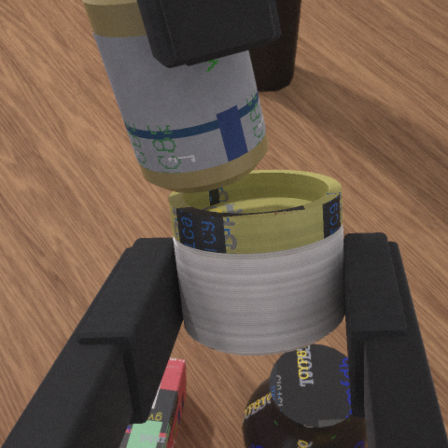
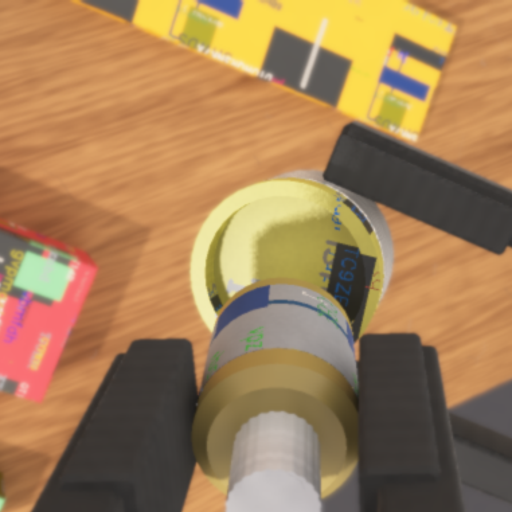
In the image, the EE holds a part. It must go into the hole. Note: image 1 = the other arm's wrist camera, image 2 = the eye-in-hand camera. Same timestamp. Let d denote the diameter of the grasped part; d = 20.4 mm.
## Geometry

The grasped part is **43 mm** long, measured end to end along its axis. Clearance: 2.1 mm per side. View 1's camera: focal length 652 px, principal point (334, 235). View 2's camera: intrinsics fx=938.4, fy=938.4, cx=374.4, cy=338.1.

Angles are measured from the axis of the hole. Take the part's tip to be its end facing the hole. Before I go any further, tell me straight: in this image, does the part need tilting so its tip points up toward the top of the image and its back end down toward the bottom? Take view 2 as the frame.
No

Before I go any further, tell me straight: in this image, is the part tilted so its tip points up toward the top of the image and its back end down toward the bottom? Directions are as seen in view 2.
Yes

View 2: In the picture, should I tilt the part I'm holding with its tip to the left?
No

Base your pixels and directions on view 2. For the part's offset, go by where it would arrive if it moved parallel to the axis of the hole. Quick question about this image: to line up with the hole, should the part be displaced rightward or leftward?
It should be displaced leftward.

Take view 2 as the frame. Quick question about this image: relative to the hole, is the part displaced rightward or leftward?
It's displaced rightward.

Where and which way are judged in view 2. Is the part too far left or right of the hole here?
right

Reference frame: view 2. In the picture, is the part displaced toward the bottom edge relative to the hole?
Yes
